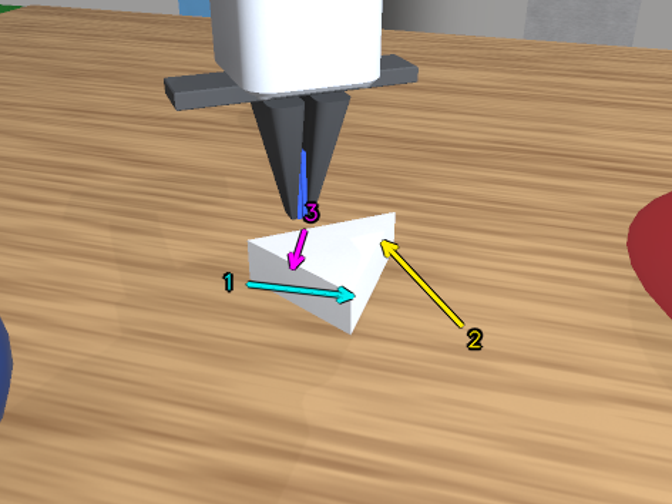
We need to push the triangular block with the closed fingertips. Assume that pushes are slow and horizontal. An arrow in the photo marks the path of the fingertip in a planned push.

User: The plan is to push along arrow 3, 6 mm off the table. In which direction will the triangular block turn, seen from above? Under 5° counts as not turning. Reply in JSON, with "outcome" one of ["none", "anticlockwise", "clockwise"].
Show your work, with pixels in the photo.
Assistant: The push goes from [304, 231] to [292, 267].
In the photo, it goes mostly down.
The center of mass is at [332, 265].
The push's line passes left of the center of mass.
Pushing down, left of the center of mass, turns it counterclockwise.
Answer: {"outcome": "anticlockwise"}
